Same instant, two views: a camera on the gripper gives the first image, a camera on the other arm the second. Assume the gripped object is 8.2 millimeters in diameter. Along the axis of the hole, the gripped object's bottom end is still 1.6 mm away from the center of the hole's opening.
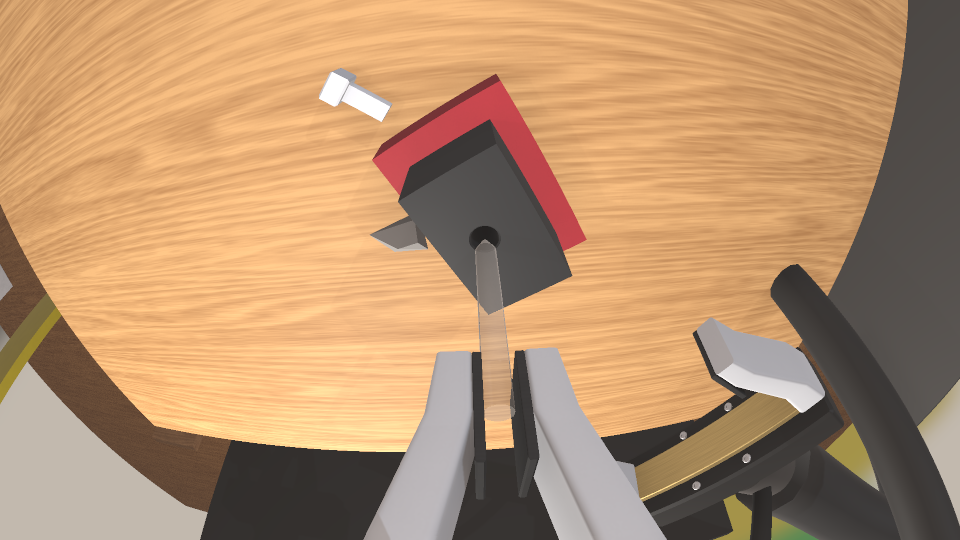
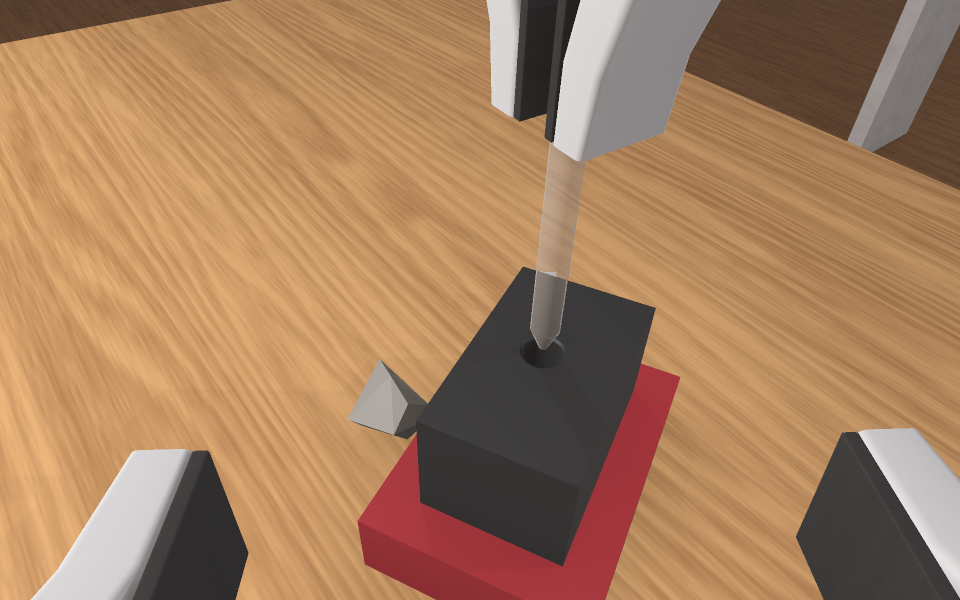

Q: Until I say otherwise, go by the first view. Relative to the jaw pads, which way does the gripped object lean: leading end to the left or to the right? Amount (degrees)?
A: 0.0°
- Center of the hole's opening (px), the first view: (484, 239)
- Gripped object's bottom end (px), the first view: (484, 241)
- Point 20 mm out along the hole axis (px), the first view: (487, 268)
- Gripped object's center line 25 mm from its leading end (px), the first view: (488, 279)
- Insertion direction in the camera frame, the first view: [-0.02, -0.60, 0.80]
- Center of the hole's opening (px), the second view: (542, 351)
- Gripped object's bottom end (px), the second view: (542, 347)
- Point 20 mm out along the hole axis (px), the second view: (549, 298)
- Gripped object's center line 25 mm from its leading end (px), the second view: (551, 278)
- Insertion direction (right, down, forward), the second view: [-0.03, 0.75, 0.66]
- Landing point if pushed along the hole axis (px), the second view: (542, 351)
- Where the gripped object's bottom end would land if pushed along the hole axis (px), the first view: (484, 239)
